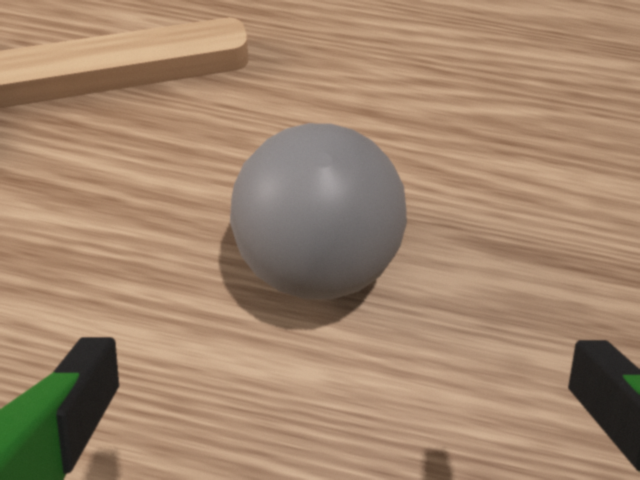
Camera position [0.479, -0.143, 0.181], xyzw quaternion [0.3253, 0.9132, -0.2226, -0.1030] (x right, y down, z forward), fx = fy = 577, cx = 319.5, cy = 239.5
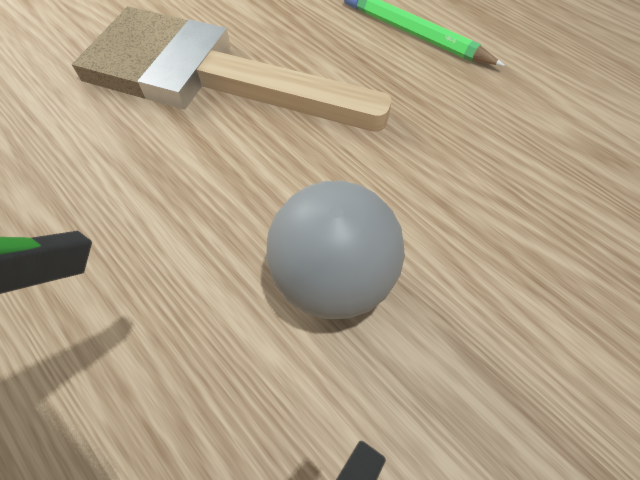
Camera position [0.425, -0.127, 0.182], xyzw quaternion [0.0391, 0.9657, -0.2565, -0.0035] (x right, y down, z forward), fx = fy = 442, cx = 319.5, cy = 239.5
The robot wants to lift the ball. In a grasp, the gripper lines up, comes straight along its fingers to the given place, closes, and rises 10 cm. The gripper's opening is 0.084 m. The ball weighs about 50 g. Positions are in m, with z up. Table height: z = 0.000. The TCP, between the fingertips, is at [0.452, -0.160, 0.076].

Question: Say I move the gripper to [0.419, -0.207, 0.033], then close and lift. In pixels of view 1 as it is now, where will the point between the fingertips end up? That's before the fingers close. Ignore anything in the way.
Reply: [316, 217]

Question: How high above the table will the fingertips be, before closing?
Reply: 0.033 m

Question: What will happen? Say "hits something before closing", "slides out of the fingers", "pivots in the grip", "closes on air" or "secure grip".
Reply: secure grip
